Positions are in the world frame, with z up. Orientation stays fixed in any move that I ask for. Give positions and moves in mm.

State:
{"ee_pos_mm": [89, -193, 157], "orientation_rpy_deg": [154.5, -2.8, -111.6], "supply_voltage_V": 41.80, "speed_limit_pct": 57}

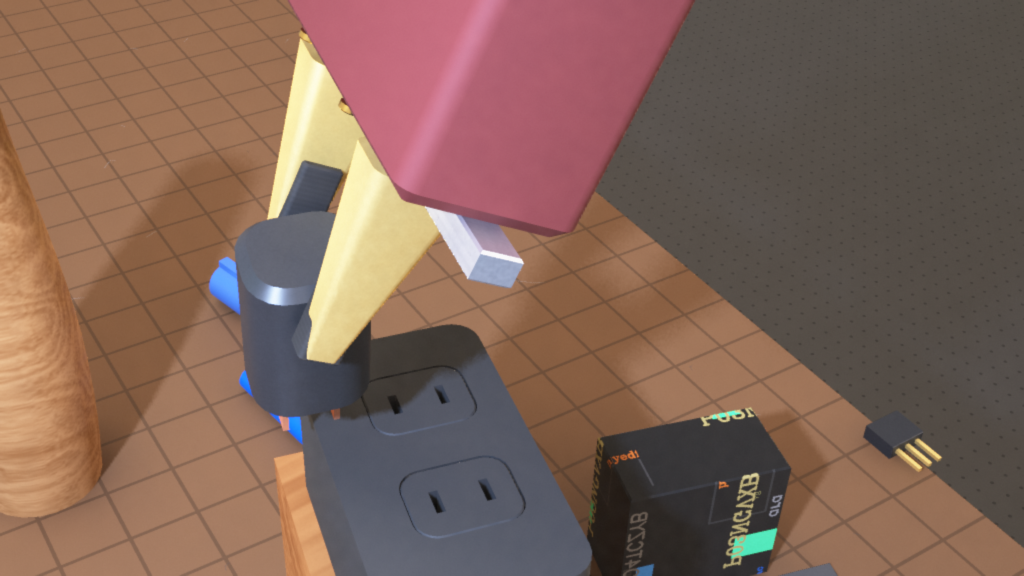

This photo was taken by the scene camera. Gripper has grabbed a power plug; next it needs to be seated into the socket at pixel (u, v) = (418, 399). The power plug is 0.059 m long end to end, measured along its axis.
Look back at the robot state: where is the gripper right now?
[89, -193, 157]

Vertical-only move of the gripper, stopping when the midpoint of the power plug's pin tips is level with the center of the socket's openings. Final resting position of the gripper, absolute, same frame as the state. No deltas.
[89, -193, 150]

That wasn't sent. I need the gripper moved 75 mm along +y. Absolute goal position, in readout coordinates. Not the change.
[89, -118, 157]
